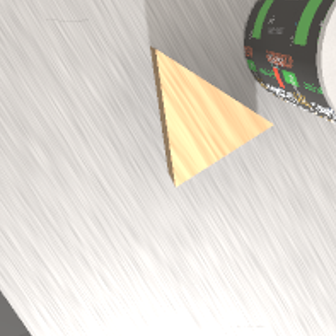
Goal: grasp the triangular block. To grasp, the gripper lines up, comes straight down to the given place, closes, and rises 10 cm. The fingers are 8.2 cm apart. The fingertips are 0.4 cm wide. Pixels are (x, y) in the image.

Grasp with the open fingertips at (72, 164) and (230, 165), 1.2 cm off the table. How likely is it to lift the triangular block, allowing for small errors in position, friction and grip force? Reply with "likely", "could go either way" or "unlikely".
could go either way
